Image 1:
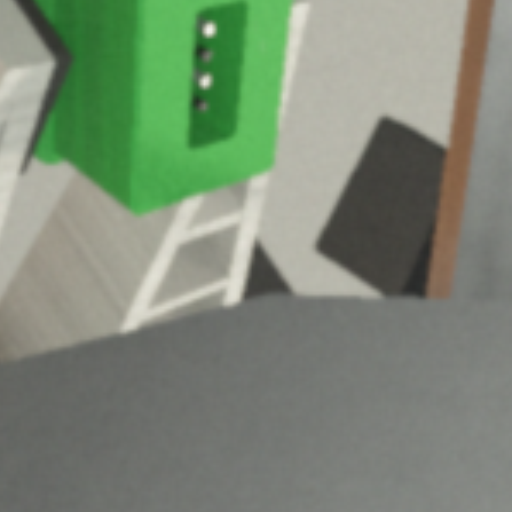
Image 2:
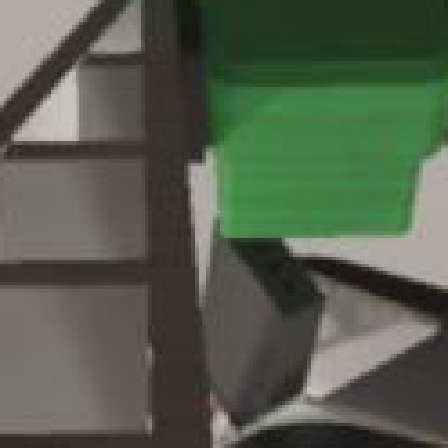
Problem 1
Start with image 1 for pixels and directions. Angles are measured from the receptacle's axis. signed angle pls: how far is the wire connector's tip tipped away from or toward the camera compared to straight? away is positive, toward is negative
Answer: -3°
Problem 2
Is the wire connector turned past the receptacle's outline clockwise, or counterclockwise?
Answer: clockwise
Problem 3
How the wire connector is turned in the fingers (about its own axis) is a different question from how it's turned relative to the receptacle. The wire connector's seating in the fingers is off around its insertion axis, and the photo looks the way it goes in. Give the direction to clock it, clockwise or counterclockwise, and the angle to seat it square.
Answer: counterclockwise, 30°
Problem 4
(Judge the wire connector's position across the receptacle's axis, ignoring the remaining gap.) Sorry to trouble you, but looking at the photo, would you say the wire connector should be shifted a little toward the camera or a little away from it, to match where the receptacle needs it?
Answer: toward
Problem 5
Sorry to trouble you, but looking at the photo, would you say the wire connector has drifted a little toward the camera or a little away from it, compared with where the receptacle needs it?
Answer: away
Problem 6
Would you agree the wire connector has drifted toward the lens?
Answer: No
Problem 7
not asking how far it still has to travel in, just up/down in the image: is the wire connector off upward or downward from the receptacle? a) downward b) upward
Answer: a
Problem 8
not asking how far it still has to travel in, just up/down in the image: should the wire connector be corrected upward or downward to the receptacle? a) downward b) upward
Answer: b
